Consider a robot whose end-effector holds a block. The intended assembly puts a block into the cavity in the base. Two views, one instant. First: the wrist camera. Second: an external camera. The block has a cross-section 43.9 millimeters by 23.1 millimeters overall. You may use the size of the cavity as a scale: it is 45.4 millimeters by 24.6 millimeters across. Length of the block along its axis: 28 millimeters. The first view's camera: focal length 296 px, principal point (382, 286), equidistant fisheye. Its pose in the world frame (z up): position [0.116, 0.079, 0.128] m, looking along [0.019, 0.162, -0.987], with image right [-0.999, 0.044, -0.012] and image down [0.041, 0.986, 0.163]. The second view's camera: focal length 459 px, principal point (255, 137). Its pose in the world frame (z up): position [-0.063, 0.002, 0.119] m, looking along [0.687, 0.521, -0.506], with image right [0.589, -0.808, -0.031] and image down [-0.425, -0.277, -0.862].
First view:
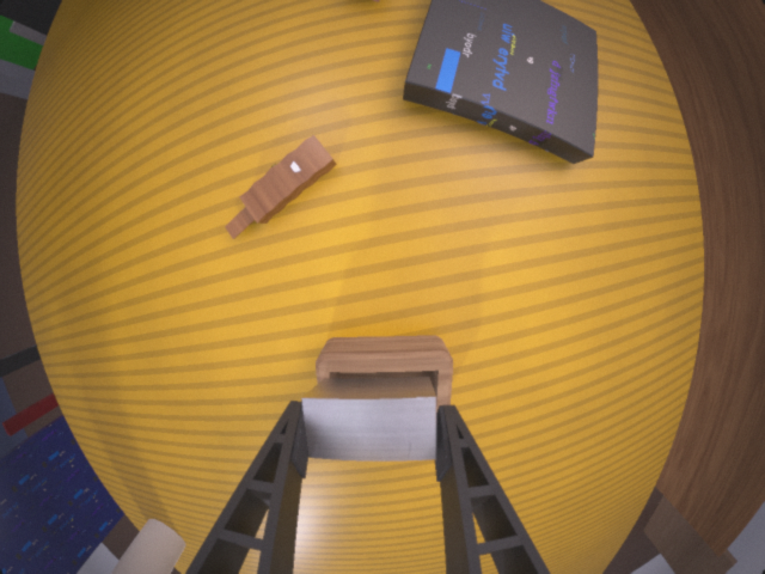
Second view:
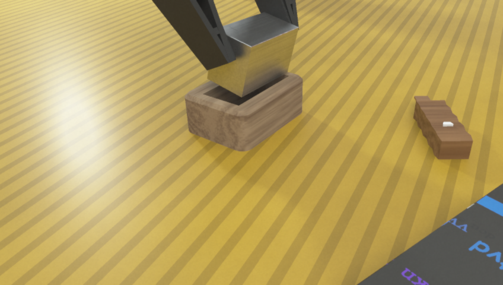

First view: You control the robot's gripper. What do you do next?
Swing the block's back end 4° right and 13° away from the camera, pivoting on its leading end. Shift the block 3.0 mm right and 1.3 mm towards the camera. Then push it straight in.

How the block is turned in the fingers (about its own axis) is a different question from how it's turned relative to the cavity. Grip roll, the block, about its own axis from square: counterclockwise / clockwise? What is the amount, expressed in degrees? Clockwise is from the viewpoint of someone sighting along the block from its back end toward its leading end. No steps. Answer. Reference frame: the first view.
Counterclockwise, 4°
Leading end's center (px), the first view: (376, 404)
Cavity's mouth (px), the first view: (384, 397)
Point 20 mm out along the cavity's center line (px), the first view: (383, 424)
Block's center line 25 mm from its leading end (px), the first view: (369, 428)
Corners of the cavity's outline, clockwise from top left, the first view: (329, 372), (438, 370), (435, 418), (334, 420)
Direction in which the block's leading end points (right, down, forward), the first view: [0.08, 0.06, 1.00]
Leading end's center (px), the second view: (248, 75)
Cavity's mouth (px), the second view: (247, 84)
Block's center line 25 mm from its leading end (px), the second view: (257, 33)
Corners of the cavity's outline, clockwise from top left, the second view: (202, 94), (254, 66), (289, 75), (238, 105)
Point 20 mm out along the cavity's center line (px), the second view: (245, 49)
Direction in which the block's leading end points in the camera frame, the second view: [-0.18, 0.80, 0.57]
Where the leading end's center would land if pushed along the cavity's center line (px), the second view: (249, 82)
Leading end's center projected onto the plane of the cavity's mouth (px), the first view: (377, 399)
